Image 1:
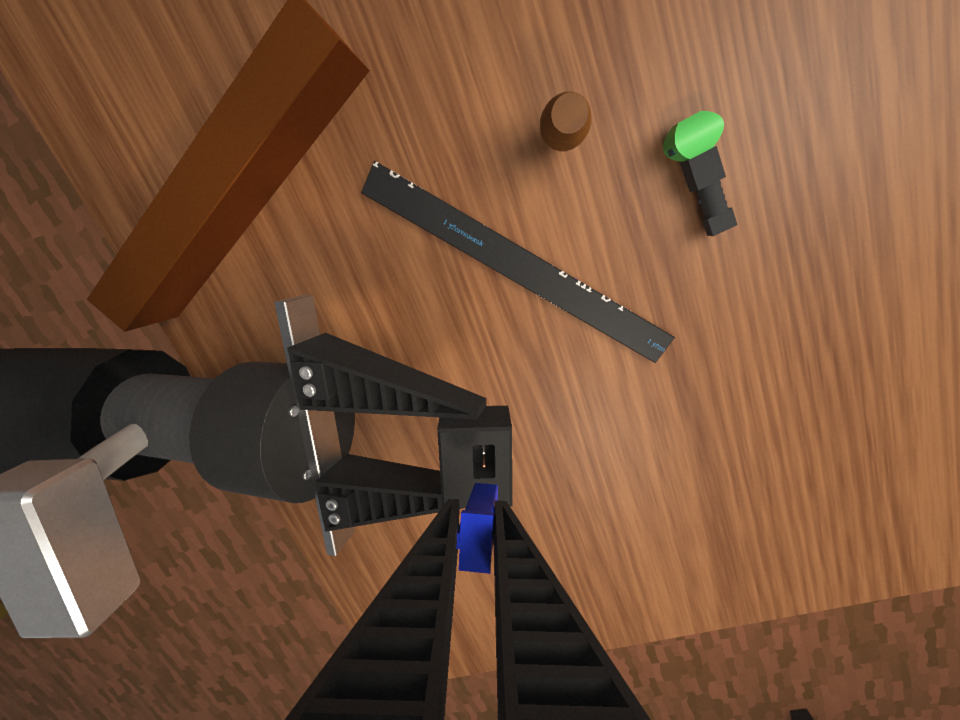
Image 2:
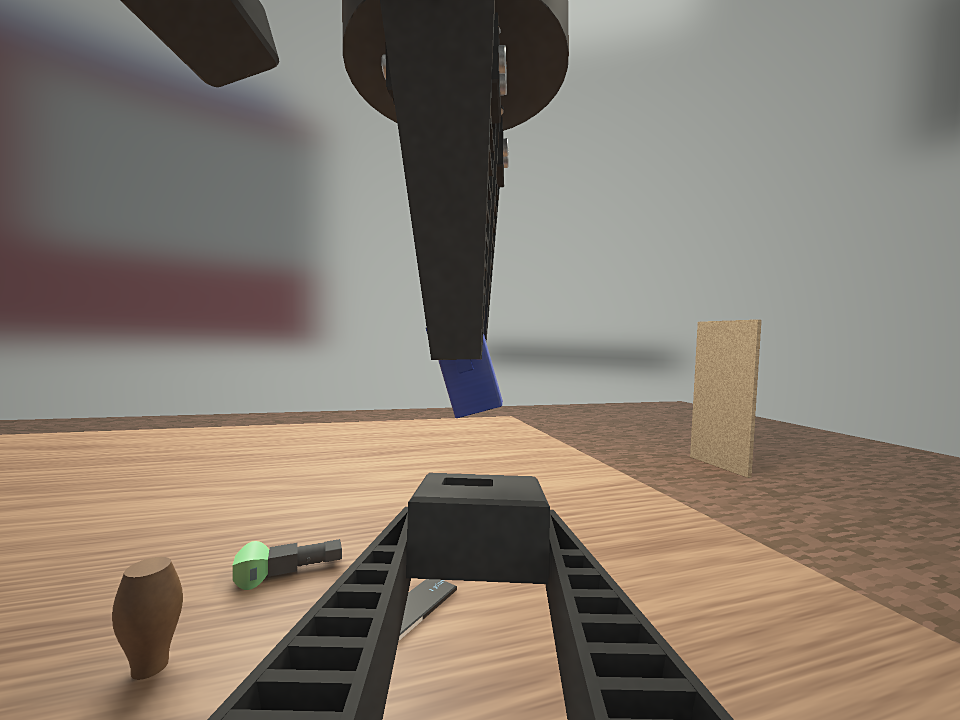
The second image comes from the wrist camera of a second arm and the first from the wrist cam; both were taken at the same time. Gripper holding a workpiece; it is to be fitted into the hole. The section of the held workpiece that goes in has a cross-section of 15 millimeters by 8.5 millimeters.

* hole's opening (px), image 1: (484, 462)
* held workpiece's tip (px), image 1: (485, 504)
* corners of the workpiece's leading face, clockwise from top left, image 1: (474, 482), (498, 484), (496, 526), (472, 524)
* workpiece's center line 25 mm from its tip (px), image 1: (477, 536)
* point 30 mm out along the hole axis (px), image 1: (486, 512)
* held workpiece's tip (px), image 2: (479, 410)
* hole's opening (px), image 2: (468, 481)
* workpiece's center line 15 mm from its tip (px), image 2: (466, 363)
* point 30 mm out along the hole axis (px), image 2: (470, 384)
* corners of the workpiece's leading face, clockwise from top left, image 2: (458, 413), (503, 401), (502, 406), (454, 419)
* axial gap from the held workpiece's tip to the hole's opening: 22 mm
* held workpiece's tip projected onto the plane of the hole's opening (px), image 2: (477, 482)
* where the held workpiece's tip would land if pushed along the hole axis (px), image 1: (483, 468)
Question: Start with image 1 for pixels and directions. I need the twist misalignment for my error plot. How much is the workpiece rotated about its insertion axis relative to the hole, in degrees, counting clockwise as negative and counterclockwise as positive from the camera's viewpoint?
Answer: -3°
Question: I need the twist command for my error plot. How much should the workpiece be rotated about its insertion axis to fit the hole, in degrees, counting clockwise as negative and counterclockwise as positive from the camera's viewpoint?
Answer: 3°
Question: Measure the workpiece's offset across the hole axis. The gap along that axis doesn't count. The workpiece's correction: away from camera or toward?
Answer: Toward the camera.
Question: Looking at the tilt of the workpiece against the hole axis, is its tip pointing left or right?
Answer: right
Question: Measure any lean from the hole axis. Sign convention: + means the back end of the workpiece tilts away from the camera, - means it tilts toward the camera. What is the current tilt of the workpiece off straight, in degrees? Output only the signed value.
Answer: -18
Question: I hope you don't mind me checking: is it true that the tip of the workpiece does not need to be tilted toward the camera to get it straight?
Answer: No
